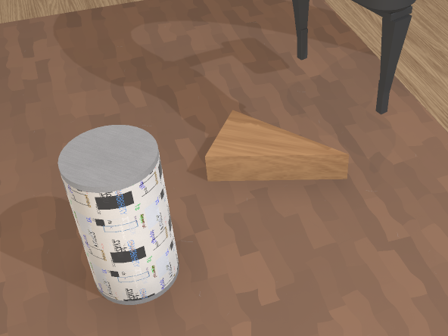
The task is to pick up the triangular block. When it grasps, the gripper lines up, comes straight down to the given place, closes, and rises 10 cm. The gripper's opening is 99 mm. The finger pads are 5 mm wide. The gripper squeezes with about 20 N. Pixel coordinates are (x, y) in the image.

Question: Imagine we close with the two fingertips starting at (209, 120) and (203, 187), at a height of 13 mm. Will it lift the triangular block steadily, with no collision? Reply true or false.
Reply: false
